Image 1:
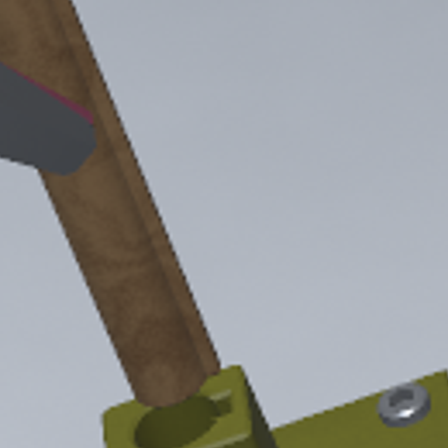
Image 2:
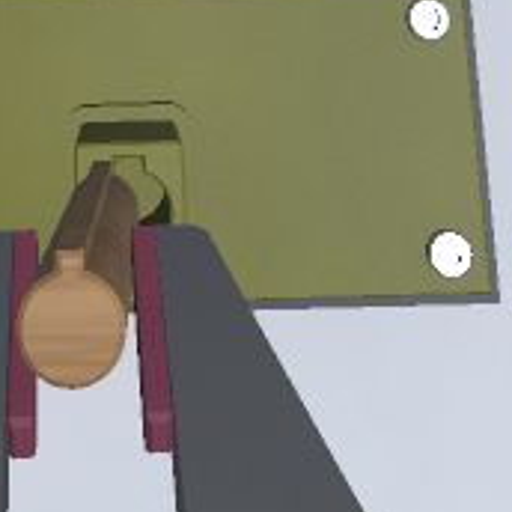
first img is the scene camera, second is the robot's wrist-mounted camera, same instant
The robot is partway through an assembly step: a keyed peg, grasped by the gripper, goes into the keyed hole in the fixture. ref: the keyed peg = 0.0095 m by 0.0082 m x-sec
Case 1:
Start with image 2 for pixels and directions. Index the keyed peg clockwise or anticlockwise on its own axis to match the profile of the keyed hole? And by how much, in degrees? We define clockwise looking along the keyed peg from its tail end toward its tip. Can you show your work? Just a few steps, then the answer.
Across its tip, its midline runs from [73, 210] to [134, 208]
Matched to the keyed hole, that would run from [73, 210] to [134, 208]
So it's rolled about 0°
Answer: 0 degrees
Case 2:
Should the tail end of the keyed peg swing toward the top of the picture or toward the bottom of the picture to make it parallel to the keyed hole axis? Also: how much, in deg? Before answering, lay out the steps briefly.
Tip at [104, 209]
50 mm back along its center line: [76, 309]
If it were straight, that would be at [94, 325]
The difference has a component of 15.7 px toward the top of the picture
At about 13.94 px/mm, that's 15.7 / 13.94 = 1.1 mm
Its tail end leans asin(1.1 / 50) = 1° that way, so its tip points toward the bottom of the picture
Answer: 1 degree down
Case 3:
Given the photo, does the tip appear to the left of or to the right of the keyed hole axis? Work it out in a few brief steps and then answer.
Tip at [104, 209], keyed hole at [130, 212]
Gap along the axis ≈ 2.1 mm
Pushed straight in, it lands at [104, 206]
Its miss has a component of 26.4 px to the left
Scale that way ≈ 8.49 px/mm
Offset = 26.4 / 8.49 = 3.1 mm
Answer: Left
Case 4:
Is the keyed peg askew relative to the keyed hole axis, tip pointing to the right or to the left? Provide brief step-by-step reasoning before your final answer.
Tip at [104, 209]
50 mm back along its center line: [76, 309]
If it were straight, that would be at [94, 325]
The difference has a component of 18.1 px to the left
At about 12.79 px/mm, that's 18.1 / 12.79 = 1.4 mm
Its tail end leans asin(1.4 / 50) = 2° that way, so its tip points to the right
Answer: Right
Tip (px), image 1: [172, 385]
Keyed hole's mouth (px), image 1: [174, 420]
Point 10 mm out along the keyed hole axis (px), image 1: [140, 346]
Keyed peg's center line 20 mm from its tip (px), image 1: [107, 231]
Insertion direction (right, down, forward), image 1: [0.28, 0.76, 0.58]
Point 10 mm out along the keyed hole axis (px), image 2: [131, 229]
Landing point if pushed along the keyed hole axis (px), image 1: [179, 400]
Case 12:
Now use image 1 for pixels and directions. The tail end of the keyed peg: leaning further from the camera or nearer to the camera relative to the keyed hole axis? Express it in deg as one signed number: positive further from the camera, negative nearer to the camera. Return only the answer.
1
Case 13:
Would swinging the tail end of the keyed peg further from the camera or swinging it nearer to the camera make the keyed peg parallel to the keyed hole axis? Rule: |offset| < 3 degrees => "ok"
ok
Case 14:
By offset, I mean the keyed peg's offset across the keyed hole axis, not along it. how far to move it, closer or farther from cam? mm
closer, 2.9 mm
